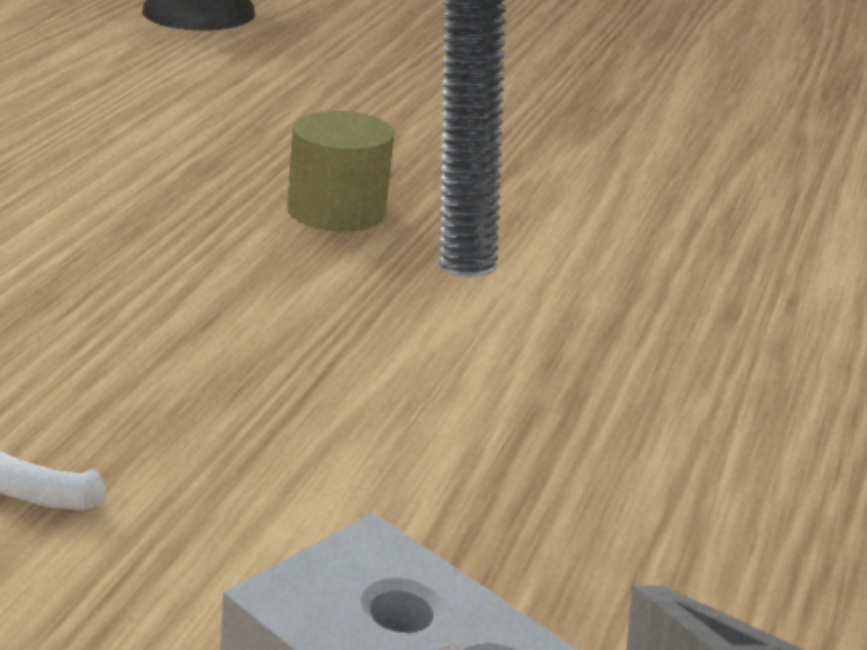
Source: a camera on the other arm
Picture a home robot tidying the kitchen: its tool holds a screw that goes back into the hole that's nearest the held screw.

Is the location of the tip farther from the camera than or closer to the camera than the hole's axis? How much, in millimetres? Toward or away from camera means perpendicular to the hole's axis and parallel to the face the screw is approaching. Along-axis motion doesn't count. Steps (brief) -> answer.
Tip at (467, 268), hole at (402, 604)
Gap along the axis ≈ 43.0 mm
Pushed straight in, it lands at (421, 595)
Its miss has a component of 12.6 px farther from the camera
Scale that way ≈ 5.6 px/mm
Offset = 12.6 / 5.6 = 2.2 mm
Answer: 2.2 mm farther
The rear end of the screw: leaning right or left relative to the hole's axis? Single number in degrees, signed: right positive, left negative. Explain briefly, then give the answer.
Tip at (467, 268)
20 mm back along its center line: (473, 71)
If it were straight, that would be at (495, 78)
The difference has a component of 22.7 px left
At about 10.77 px/mm, that's 22.7 / 10.77 = 2.1 mm
Its rear end leans asin(2.1 / 20) = 6° that way, so its tip points right
Answer: -6
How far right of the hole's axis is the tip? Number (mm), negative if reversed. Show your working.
Tip at (467, 268), hole at (402, 604)
Gap along the axis ≈ 43.0 mm
Pushed straight in, it lands at (421, 595)
Its miss has a component of 17.3 px right
Scale that way ≈ 8.77 px/mm
Offset = 17.3 / 8.77 = 2.0 mm
Answer: 2.0
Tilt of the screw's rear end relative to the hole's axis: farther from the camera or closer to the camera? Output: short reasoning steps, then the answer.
If it were straight, the screw would be seen about 63° from end-on
It's seen about 70° from end-on
Its rear end leans 70 - 63 = 7° farther from the camera, so its tip points closer to the camera
Answer: Farther
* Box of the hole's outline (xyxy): [370, 583, 434, 626]
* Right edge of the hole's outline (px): (434, 610)
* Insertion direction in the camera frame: [-0.02, 0.86, 0.51]
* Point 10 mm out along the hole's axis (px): (411, 536)
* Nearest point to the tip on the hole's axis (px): (446, 275)
